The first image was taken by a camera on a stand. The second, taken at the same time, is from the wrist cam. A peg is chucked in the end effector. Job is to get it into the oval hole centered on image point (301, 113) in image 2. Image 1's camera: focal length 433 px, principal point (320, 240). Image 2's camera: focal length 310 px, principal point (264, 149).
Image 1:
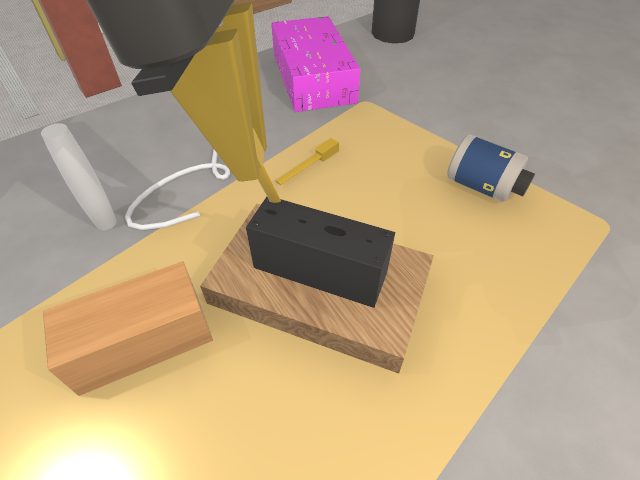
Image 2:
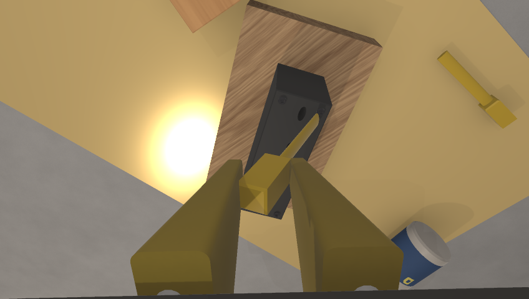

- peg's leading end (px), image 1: (275, 200)
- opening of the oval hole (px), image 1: (270, 212)
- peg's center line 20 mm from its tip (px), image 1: (269, 189)
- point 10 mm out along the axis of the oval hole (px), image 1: (269, 202)
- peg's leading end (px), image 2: (316, 119)
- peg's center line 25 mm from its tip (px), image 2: (303, 135)
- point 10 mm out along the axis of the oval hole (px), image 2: (302, 121)
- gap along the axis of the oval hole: 3.0 mm
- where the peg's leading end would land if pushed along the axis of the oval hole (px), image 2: (316, 117)
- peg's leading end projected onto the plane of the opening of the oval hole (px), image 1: (275, 203)
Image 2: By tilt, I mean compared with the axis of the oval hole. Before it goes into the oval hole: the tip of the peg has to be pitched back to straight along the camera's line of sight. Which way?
Toward the lens
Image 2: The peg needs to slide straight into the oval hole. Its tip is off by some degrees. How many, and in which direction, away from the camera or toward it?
9 degrees, away from the camera.
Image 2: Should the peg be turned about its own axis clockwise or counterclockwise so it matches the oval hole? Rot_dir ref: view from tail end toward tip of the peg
clockwise
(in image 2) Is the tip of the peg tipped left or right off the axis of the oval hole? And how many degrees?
20° right
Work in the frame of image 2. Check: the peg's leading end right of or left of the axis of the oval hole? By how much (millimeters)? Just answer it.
8.2 mm right
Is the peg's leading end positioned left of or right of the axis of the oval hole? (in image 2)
right
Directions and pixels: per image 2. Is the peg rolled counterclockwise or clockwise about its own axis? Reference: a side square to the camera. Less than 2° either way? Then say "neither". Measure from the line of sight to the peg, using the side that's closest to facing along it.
counterclockwise
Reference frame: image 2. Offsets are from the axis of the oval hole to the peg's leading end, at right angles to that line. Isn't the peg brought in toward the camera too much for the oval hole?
No
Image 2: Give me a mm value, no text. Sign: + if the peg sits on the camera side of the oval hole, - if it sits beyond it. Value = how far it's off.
-4.0
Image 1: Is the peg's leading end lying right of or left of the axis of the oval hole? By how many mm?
4.4 mm right
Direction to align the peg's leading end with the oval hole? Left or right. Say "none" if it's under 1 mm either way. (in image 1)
left
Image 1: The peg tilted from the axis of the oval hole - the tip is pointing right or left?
right
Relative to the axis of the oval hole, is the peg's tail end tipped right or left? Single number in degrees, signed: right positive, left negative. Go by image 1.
-10
